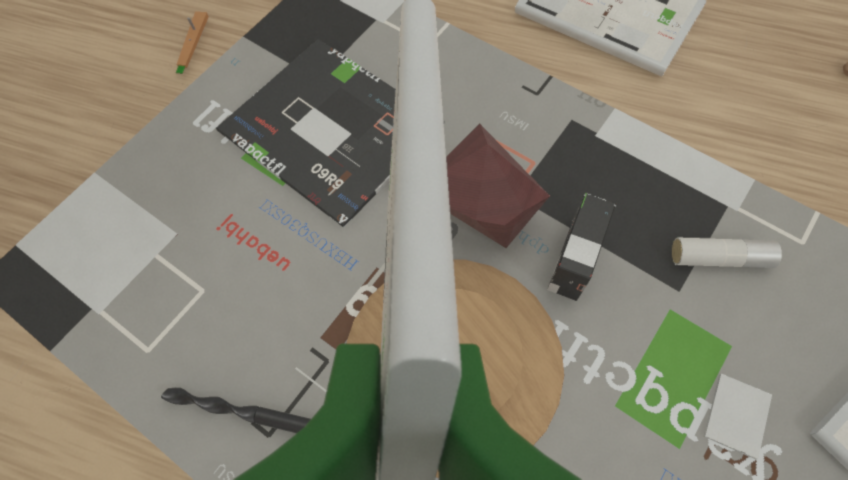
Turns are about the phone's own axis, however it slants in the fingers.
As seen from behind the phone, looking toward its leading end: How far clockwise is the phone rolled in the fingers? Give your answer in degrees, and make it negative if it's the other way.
4
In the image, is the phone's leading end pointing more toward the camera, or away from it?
away
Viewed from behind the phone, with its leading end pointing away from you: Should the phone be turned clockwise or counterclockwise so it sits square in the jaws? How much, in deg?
counterclockwise, 4 degrees
